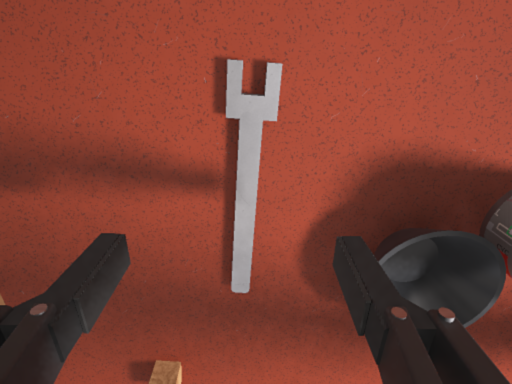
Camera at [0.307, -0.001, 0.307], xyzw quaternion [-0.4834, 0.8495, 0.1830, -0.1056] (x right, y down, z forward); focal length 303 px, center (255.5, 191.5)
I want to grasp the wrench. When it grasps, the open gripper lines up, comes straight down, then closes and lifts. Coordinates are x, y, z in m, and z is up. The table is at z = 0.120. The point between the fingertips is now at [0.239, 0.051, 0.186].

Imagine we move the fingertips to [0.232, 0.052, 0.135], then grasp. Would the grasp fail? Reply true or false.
true

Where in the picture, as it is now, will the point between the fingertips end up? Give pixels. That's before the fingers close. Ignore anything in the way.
[242, 210]

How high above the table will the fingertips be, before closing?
0.015 m

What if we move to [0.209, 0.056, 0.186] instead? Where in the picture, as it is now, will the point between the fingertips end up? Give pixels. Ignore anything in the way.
[256, 295]

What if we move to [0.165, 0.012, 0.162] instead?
[355, 285]
